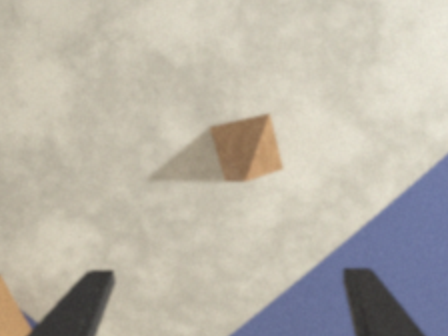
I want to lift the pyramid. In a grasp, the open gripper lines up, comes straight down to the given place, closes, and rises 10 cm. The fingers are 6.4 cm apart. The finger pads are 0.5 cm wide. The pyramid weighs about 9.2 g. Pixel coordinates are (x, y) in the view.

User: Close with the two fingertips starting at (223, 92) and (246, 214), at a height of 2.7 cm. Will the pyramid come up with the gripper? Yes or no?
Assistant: Yes
